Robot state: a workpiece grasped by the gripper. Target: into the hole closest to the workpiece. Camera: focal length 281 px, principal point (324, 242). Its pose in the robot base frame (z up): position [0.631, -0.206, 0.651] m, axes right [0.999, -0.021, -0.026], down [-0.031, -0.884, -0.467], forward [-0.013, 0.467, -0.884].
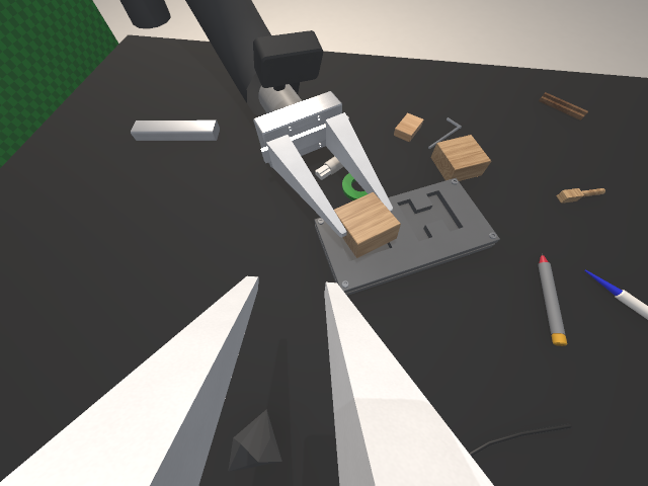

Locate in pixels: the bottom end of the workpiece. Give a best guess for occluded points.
(364, 231)
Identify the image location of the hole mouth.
(362, 235)
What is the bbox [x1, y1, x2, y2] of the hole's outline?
[333, 211, 392, 261]
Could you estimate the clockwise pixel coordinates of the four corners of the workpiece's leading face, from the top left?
(334, 225), (370, 208), (395, 238), (357, 257)
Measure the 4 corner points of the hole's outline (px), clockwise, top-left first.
(333, 223), (374, 211), (392, 247), (349, 261)
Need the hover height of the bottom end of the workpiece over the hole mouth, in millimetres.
6.8 mm
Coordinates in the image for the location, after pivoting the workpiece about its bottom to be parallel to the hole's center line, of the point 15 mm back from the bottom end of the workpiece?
(366, 223)
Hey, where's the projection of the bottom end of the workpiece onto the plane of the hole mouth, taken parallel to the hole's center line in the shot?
(363, 235)
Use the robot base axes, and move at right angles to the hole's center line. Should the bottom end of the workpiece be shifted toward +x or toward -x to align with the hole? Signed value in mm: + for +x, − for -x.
-1.5
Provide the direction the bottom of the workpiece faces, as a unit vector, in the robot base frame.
[0.03, -0.09, -1.00]
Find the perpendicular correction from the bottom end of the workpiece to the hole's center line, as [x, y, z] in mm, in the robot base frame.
[-1.5, 0.1, 0.0]
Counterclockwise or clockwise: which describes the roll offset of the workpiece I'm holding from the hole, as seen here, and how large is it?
Counterclockwise, 9.6°.
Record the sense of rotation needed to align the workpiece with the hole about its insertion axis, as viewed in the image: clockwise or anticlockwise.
clockwise
